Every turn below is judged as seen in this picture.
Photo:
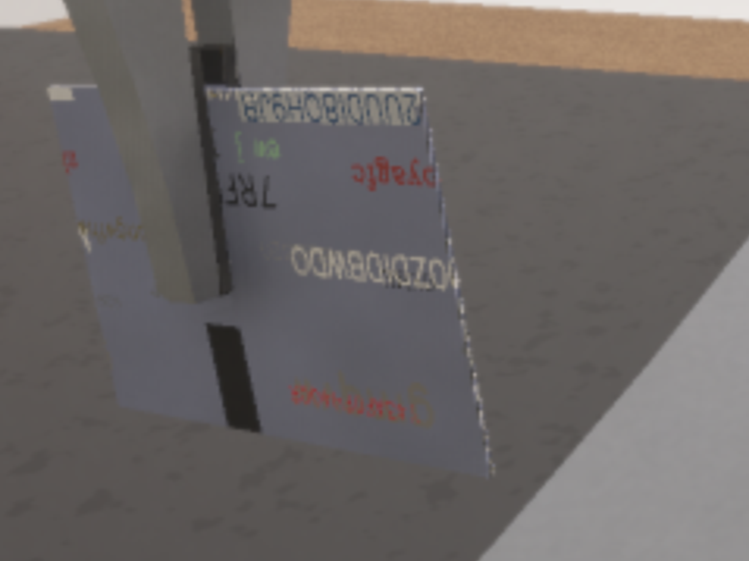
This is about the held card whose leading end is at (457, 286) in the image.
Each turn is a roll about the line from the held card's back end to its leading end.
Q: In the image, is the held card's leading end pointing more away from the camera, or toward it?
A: toward

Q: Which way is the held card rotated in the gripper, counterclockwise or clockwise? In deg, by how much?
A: counterclockwise, 5 degrees

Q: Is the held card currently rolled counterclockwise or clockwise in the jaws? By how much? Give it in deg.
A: counterclockwise, 5 degrees
